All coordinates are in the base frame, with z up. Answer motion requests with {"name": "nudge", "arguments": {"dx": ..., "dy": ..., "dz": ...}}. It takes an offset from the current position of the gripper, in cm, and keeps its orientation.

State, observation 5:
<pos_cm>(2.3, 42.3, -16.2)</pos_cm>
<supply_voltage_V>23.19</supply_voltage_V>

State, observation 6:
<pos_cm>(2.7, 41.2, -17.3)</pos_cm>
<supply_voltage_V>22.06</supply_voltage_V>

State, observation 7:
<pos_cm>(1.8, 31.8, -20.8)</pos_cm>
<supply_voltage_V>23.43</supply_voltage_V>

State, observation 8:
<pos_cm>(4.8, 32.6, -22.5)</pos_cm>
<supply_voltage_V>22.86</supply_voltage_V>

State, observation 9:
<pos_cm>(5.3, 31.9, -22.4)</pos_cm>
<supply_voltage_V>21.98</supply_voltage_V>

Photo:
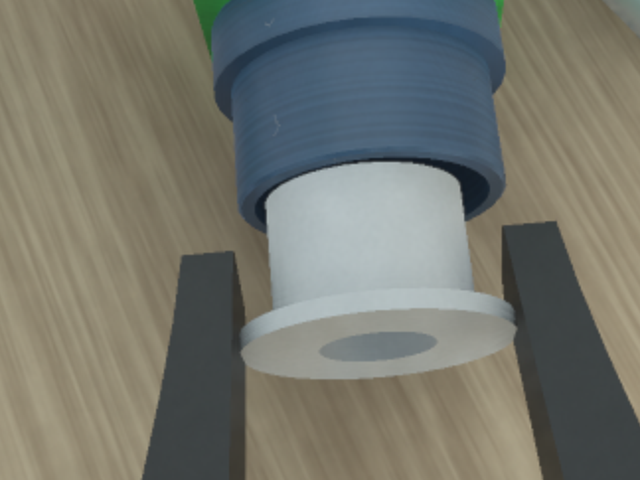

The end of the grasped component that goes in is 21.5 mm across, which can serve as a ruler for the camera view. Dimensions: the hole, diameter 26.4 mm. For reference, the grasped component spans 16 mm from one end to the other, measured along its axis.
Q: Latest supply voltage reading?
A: 21.98 V
